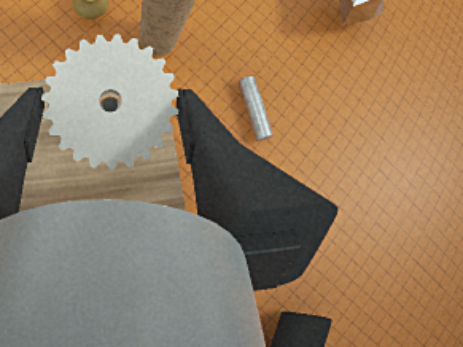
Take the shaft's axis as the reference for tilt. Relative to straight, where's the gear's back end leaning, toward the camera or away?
It's leaning toward the camera.

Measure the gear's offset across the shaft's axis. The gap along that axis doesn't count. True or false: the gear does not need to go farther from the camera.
False
